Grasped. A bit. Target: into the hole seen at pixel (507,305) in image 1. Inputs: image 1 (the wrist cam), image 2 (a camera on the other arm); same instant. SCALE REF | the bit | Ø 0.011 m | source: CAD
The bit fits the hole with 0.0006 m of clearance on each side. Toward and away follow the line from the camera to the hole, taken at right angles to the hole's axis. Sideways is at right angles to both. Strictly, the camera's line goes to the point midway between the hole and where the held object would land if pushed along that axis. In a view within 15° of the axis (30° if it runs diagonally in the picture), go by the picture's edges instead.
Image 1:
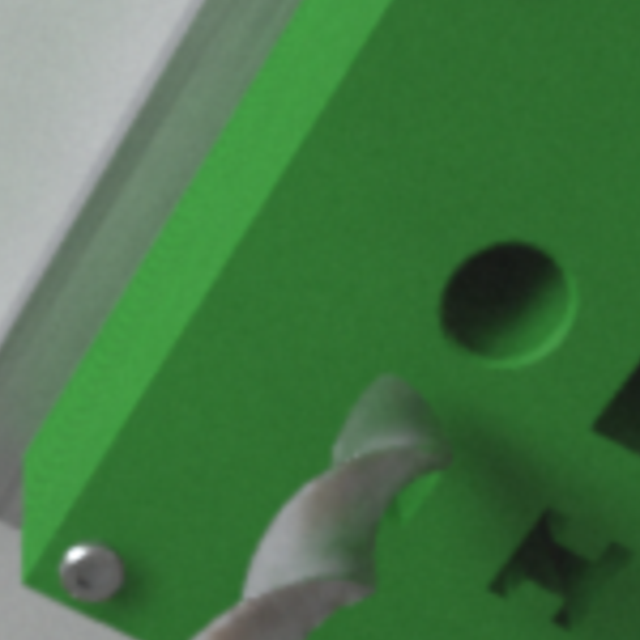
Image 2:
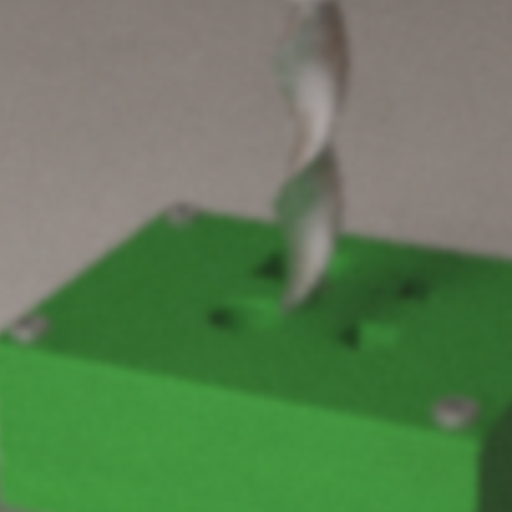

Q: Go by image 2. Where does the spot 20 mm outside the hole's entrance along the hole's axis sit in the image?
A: [244, 203]
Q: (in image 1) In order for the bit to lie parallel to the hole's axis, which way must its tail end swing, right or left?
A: right
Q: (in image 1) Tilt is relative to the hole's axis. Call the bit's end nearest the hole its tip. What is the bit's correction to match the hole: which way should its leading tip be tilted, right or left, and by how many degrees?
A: Left, 19.4 degrees
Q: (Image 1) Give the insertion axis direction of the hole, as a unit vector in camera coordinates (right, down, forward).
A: [0.02, -0.55, 0.84]
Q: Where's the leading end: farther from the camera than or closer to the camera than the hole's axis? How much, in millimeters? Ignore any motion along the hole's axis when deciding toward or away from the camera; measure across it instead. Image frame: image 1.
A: farther, 5.1 mm
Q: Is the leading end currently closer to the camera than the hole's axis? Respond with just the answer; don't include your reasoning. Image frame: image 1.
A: no
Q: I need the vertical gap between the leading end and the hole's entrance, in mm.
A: 6.8 mm
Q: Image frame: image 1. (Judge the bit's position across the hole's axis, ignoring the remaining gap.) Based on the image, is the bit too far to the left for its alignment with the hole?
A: Yes
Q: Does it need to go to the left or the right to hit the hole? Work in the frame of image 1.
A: right
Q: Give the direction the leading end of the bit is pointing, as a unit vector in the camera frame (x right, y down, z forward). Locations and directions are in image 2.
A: [0.10, 0.64, 0.76]
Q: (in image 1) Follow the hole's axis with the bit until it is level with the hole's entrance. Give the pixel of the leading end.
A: [403, 391]
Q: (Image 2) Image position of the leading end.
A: [305, 298]
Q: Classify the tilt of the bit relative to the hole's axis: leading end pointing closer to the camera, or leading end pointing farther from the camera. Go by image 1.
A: farther
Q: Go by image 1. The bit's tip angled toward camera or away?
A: away
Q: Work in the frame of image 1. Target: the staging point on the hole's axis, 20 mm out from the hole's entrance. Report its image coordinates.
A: [541, 390]
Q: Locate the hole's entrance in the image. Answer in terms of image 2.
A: [246, 314]
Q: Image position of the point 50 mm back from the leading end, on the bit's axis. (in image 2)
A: [310, 54]
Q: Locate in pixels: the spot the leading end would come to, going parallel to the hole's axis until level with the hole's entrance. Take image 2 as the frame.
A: [305, 335]
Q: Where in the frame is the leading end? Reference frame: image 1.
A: [412, 420]
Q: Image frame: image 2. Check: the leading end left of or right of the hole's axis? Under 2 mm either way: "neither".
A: right
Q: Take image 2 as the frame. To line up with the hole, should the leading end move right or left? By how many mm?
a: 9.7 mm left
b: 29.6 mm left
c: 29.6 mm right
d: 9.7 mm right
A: a
